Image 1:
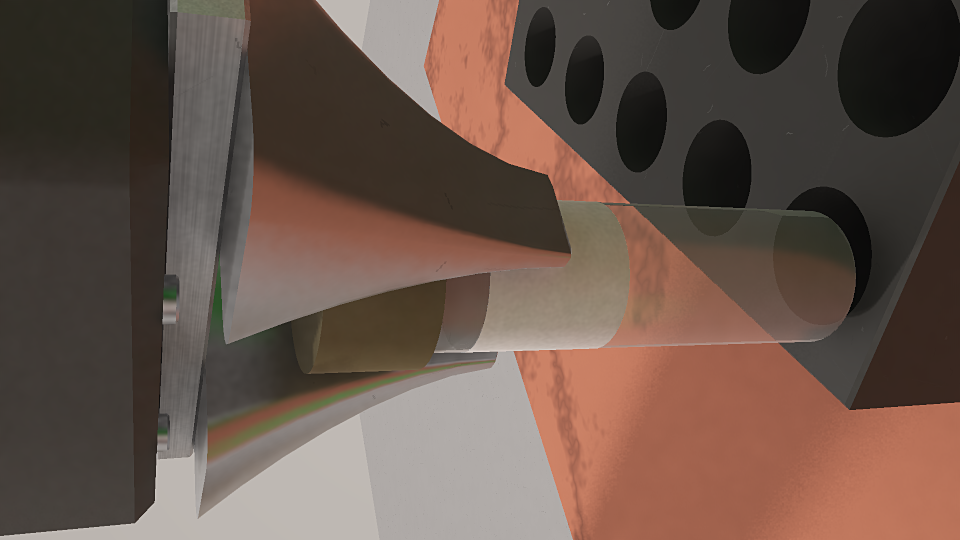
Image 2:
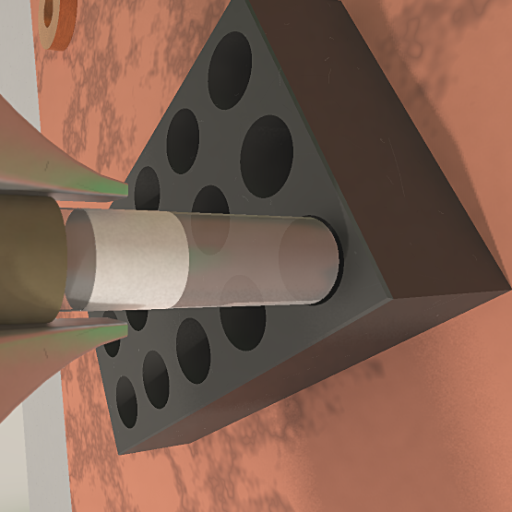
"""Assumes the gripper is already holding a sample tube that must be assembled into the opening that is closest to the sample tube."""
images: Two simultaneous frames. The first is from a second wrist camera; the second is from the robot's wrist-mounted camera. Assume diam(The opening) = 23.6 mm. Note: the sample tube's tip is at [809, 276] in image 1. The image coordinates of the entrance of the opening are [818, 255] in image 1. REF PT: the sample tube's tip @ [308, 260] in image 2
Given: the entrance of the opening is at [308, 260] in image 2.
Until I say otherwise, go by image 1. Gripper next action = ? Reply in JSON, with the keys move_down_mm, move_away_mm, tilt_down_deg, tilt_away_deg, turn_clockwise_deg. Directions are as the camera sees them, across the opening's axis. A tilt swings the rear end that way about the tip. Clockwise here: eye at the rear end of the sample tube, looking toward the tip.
{"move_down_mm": -3.4, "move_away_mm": 2.3, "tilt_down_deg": 1, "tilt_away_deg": 2, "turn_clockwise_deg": 0}
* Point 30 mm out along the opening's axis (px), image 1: [665, 255]
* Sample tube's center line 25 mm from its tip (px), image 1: [683, 275]
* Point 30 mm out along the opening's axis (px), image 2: [210, 264]
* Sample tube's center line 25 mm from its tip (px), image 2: [224, 260]
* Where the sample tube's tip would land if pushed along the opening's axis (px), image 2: [320, 260]
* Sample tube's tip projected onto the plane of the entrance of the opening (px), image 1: [828, 276]
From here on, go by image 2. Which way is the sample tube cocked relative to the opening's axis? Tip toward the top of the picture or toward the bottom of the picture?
Down
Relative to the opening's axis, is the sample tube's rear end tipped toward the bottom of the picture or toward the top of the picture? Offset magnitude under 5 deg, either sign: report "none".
none
